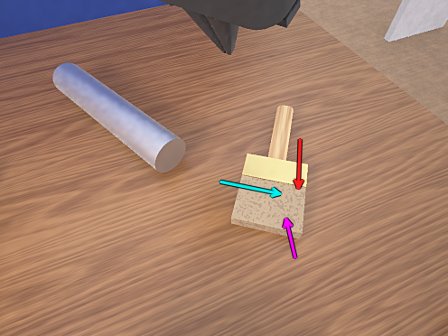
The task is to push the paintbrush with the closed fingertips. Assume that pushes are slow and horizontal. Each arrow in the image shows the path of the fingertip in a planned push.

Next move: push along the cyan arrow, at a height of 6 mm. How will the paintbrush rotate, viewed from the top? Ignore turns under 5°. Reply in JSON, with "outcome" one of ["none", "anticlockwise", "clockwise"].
{"outcome": "anticlockwise"}
